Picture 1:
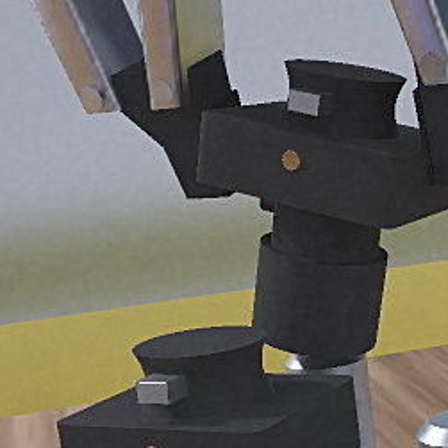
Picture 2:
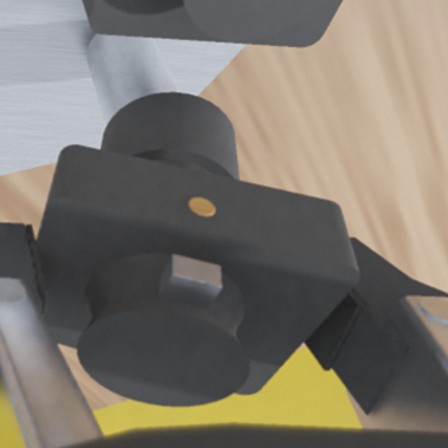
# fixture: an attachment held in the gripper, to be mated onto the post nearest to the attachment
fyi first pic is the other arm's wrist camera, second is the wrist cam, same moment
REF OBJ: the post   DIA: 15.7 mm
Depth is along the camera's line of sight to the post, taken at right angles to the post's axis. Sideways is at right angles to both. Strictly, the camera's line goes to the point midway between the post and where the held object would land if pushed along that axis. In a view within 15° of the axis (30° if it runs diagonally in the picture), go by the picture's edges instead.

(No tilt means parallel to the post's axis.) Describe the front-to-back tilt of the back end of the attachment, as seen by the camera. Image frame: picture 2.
Leaning toward the camera
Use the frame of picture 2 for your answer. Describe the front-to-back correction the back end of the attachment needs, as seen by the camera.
Leaning away from the camera
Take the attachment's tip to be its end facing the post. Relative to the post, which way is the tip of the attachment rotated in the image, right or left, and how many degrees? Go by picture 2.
Right, 13 degrees
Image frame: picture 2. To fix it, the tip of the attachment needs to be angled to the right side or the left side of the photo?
It needs to be angled to the left side.
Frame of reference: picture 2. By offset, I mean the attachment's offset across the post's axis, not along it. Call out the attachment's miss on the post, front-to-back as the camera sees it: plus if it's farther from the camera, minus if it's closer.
-1.7 mm
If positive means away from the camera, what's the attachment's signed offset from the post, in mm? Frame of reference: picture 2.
-1.7 mm
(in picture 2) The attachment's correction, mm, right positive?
-1.8 mm
